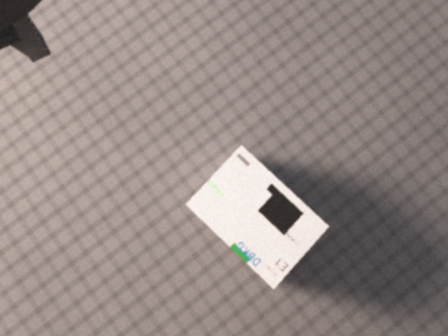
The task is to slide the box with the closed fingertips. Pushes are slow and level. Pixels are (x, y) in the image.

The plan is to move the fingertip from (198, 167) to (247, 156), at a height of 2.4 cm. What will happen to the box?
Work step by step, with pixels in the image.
In the image, it goes mostly right.
The center of mass is at (257, 216).
The push's line passes above the center of mass.
Pushing right, above the center of mass, turns it clockwise.
Answer: It slides, and turns clockwise by about 25° (seen from above).
